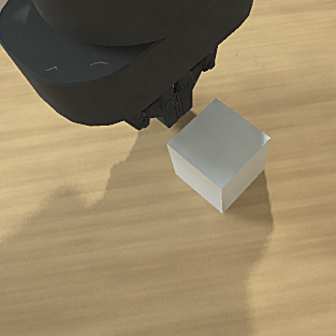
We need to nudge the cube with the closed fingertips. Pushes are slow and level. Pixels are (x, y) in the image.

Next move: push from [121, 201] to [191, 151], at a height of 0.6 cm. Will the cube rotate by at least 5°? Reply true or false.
true
